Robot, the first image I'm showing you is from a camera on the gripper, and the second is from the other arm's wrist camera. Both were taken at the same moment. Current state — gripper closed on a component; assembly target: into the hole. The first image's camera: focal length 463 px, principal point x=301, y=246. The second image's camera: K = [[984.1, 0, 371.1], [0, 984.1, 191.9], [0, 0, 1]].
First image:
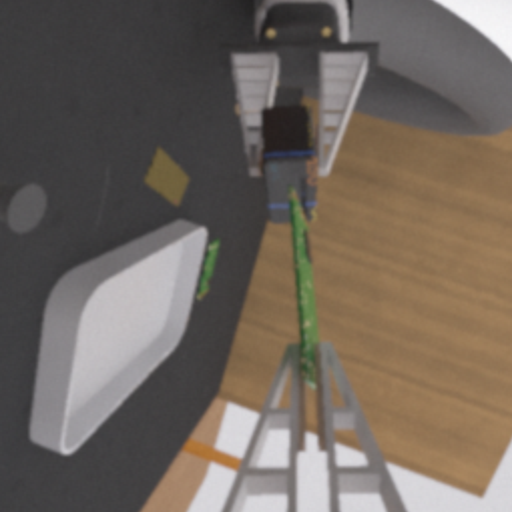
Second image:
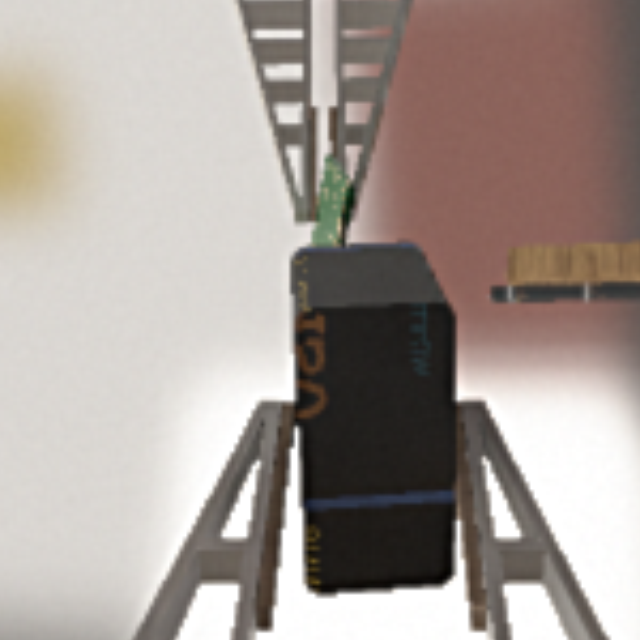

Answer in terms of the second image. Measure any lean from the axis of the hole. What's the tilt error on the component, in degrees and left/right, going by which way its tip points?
2° right
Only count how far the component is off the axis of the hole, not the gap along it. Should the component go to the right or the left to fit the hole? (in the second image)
It should go to the left.
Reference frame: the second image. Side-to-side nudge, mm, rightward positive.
-4.9 mm
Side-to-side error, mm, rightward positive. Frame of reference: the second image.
4.9 mm
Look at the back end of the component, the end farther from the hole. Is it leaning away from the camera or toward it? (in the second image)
Away
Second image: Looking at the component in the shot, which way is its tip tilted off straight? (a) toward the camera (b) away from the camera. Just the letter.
a
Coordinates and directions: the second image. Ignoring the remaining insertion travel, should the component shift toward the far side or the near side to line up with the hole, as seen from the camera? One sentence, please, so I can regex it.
It should shift toward the far side.
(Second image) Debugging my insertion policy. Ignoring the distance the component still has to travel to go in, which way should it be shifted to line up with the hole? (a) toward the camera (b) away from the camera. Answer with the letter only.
b
